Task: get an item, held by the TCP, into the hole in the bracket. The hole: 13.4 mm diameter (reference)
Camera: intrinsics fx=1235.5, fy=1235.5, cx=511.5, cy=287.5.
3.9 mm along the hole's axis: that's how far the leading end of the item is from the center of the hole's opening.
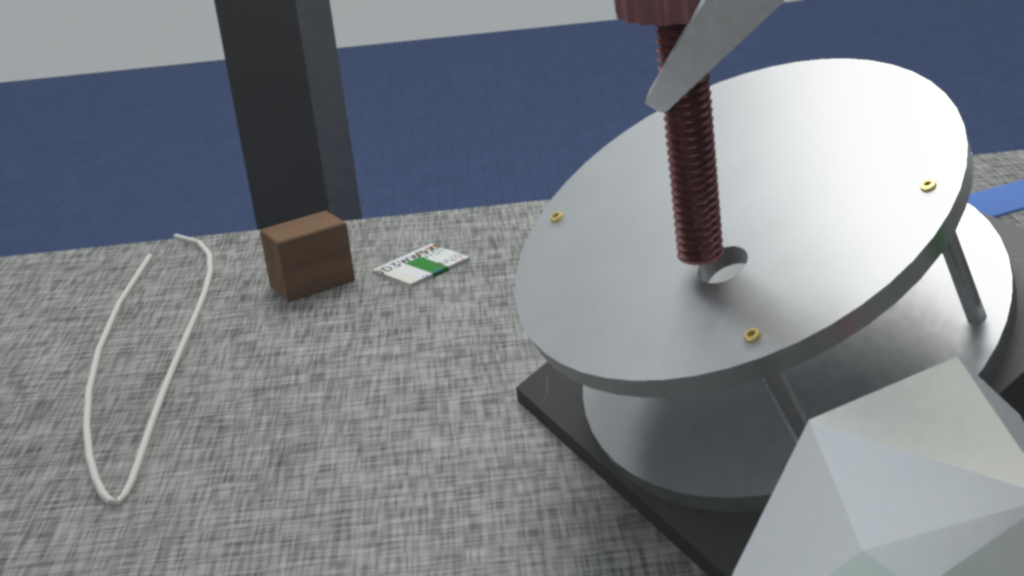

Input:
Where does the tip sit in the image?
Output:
x=700, y=255
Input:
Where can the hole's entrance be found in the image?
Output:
x=722, y=264
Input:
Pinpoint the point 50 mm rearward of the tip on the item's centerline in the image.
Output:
x=683, y=64
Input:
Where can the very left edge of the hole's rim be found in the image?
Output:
x=698, y=276
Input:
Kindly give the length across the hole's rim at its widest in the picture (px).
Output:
54 px
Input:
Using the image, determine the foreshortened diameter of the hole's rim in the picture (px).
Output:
32 px
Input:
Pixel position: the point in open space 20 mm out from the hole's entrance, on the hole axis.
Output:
x=692, y=205
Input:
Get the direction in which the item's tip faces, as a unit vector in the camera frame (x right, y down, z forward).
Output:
[0.15, 0.88, 0.46]
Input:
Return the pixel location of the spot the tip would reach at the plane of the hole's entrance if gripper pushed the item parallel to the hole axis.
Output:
x=706, y=266
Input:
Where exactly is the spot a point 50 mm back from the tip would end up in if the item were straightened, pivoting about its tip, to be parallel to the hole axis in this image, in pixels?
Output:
x=618, y=97
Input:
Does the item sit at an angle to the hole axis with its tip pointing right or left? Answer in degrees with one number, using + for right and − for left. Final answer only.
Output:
-19.7
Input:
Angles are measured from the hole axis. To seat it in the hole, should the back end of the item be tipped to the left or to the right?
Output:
left
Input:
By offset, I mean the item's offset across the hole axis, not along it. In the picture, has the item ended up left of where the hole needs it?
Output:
Yes
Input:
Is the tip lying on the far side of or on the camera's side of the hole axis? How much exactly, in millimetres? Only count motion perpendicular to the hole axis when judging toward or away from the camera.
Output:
Far side, 2.2 mm
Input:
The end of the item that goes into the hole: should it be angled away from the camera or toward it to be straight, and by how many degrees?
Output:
Away from the camera, 6.9°
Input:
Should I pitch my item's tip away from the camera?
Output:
Yes.
